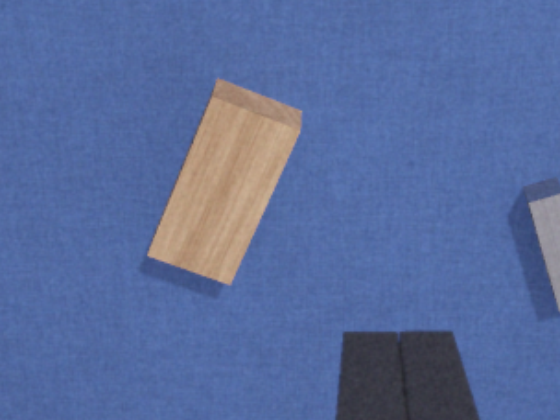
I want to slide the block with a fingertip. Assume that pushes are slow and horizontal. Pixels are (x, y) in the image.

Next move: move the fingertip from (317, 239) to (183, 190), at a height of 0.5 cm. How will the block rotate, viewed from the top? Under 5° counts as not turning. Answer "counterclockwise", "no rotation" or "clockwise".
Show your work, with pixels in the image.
In the image, it goes mostly left.
The center of mass is at (223, 183).
The push's line passes below the center of mass.
Pushing left, below the center of mass, turns it clockwise.
Answer: clockwise
